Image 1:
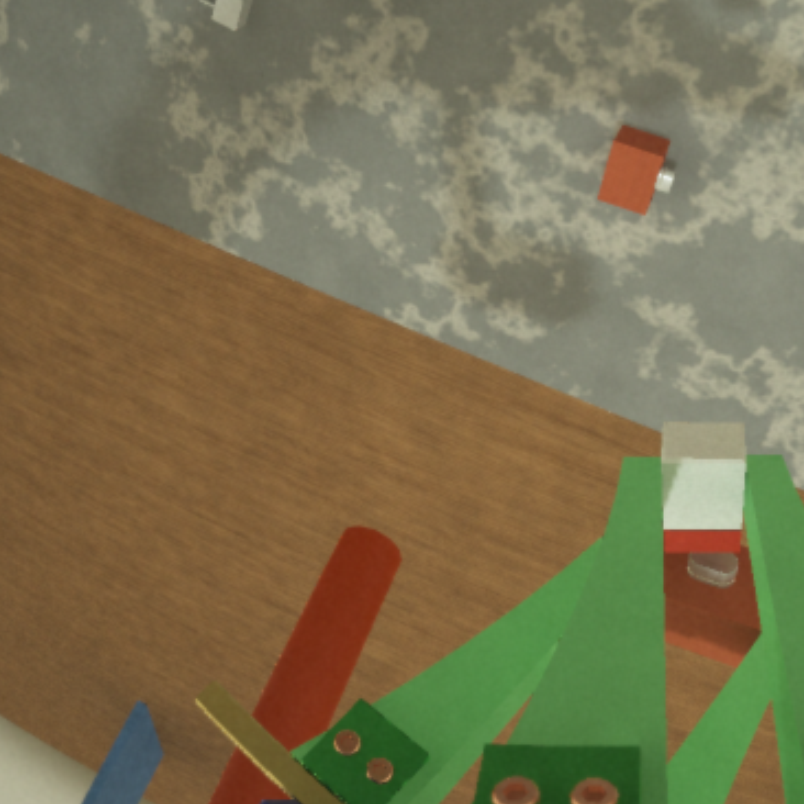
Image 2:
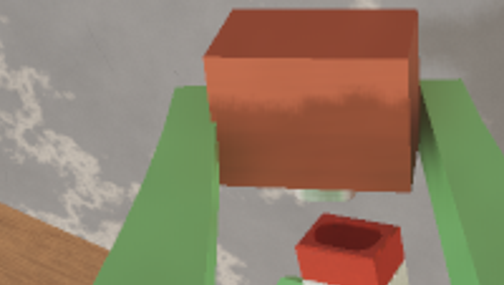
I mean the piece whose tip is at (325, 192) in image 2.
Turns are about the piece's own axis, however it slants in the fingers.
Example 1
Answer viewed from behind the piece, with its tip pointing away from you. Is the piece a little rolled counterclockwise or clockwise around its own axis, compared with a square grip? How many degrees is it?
Clockwise, 13 degrees

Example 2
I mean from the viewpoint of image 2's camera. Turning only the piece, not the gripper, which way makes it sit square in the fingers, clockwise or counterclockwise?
Counterclockwise

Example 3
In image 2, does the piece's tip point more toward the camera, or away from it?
Away
